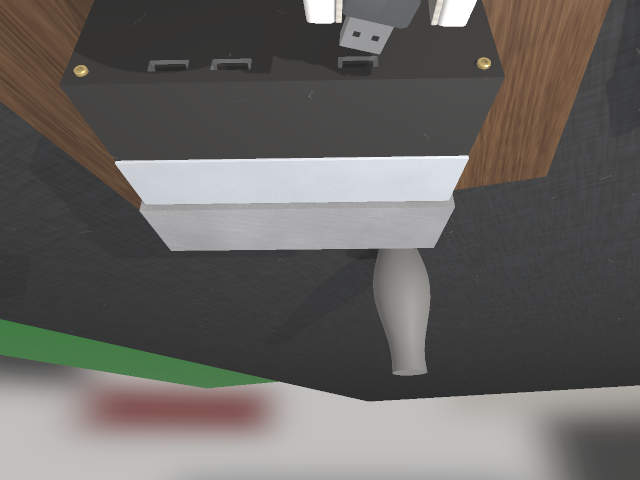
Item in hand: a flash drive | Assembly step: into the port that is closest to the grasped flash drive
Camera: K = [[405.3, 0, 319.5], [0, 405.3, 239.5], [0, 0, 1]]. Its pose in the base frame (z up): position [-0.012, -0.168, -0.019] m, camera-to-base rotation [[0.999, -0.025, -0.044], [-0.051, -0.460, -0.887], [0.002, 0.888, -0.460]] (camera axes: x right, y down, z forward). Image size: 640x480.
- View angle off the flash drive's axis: 43°
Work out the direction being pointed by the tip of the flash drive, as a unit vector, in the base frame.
[-0.25, -0.94, -0.23]
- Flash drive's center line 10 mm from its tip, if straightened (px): (362, 9)
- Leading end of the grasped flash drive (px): (360, 44)
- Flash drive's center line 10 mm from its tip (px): (371, 17)
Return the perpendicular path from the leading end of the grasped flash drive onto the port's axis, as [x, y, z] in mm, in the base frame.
[0.3, 0.0, -4.8]
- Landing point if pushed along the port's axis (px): (357, 72)
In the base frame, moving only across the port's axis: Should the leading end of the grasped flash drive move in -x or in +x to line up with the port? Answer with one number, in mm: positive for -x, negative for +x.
0
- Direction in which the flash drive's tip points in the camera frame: [-0.21, 0.23, 0.95]
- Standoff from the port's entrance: 10 mm
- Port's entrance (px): (358, 61)
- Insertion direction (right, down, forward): [0.02, 0.46, 0.89]
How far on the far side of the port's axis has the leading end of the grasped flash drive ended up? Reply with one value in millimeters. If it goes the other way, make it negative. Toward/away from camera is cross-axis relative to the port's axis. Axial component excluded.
-5
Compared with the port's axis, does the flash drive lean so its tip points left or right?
Left
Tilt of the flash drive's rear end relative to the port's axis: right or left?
Right
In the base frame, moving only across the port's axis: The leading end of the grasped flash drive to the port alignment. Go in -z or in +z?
-z
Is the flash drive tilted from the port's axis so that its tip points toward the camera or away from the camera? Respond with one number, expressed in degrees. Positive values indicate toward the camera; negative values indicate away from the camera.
-12
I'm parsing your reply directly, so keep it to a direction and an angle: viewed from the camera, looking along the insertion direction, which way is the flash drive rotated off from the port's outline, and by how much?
clockwise 3°
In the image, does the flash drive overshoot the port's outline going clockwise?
Yes.
